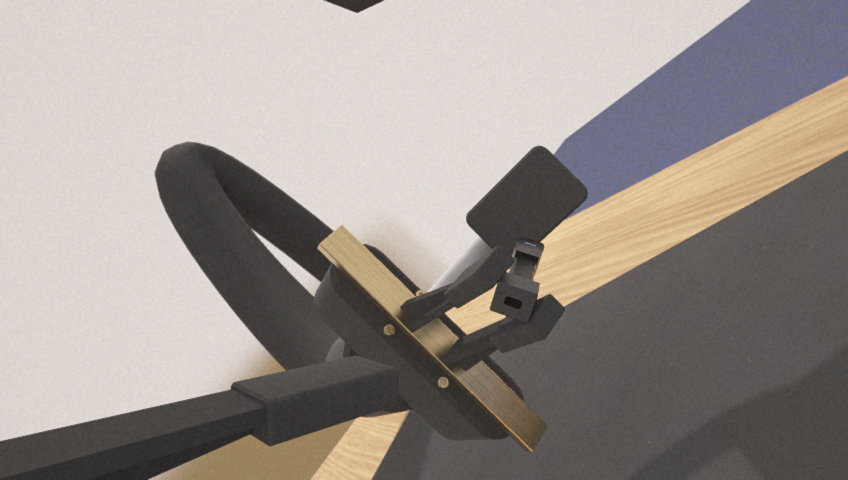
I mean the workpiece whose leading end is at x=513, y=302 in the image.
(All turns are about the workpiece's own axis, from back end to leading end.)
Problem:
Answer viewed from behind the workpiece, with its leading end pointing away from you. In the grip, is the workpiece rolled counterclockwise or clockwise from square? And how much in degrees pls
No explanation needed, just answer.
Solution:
clockwise, 28°
